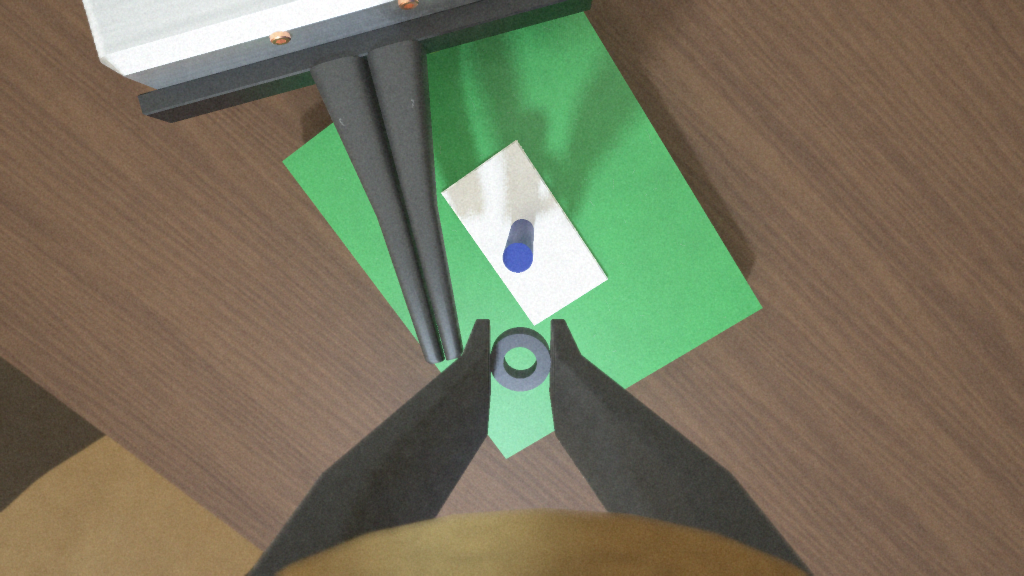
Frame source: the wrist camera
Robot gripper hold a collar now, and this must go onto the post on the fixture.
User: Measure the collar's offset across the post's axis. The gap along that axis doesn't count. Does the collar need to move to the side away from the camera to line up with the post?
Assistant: No
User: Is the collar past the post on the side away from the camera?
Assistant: Yes
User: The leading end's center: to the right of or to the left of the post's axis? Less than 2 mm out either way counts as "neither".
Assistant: right
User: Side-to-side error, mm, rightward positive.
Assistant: 3.8 mm
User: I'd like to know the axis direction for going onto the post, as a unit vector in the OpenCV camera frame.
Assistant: [0.04, -0.25, 0.97]
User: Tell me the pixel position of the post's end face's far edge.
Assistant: (516, 272)
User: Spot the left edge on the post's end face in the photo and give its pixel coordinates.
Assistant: (502, 256)
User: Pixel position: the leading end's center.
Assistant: (520, 354)
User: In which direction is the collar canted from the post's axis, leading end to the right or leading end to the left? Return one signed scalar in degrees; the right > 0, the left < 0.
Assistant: 0
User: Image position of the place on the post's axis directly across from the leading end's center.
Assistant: (516, 263)
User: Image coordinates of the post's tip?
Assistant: (517, 257)
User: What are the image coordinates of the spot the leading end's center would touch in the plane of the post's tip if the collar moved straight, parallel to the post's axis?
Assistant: (521, 346)
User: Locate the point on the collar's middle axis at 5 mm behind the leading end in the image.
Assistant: (520, 361)
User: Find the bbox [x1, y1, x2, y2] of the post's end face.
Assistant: [502, 242, 533, 272]
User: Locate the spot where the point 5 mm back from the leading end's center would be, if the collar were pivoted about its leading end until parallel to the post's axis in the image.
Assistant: (520, 361)
